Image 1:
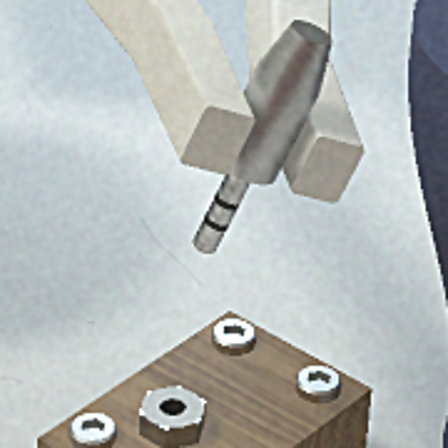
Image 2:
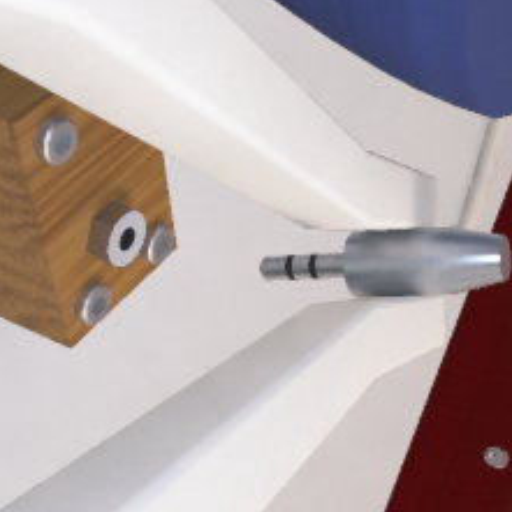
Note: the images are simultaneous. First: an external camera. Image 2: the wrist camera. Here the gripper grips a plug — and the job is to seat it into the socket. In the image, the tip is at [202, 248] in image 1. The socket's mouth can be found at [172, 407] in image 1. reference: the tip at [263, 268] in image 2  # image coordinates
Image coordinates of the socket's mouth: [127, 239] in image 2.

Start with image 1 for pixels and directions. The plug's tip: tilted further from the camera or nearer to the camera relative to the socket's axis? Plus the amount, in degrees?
Nearer, 4 degrees
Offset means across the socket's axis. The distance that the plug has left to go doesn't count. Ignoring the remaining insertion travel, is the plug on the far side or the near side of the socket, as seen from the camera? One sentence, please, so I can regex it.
It is on the far side.
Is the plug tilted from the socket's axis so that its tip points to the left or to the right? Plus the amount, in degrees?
Left, 22 degrees
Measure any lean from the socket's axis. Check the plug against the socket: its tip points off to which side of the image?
Left
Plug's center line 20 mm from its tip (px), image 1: [263, 127]
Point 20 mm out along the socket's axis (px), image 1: [176, 290]
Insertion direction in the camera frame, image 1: [-0.03, 0.85, 0.53]
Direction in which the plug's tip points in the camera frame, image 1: [-0.39, 0.81, 0.43]
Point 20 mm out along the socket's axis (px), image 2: [240, 285]
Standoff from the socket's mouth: 24.4 mm
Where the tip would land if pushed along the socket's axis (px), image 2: [122, 212]
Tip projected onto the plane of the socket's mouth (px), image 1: [197, 390]
